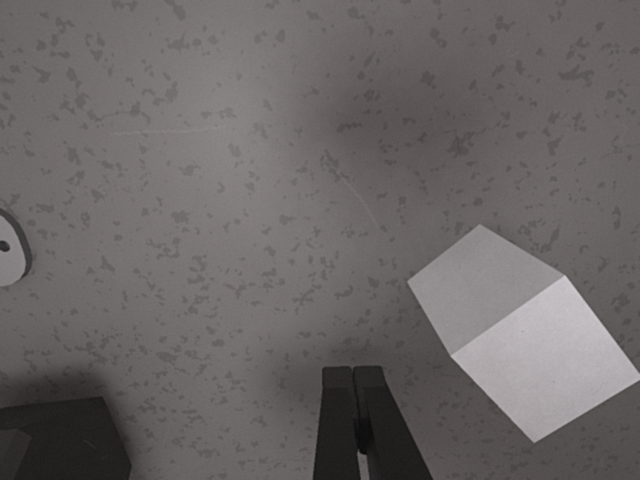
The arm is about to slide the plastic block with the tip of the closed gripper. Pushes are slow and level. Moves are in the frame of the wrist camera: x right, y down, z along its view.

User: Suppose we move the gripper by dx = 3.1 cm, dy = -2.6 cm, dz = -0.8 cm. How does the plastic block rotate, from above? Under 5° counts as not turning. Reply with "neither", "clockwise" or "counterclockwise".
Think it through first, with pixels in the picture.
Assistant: The push goes from (351, 383) to (455, 312).
In the picture, it goes mostly right.
The center of mass is at (503, 321). Projected to the push's height, it's at (493, 310).
The push's line passes above the center of mass.
Pushing right, above the center of mass, turns it clockwise.
Answer: clockwise
